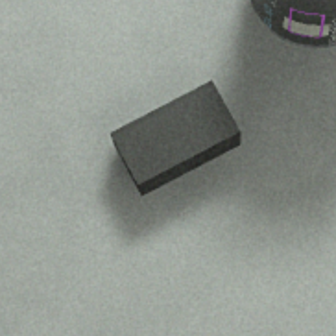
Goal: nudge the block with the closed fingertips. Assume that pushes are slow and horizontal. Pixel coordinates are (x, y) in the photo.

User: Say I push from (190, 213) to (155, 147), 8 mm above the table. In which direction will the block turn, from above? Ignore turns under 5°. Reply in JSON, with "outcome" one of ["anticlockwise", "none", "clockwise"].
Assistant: {"outcome": "clockwise"}
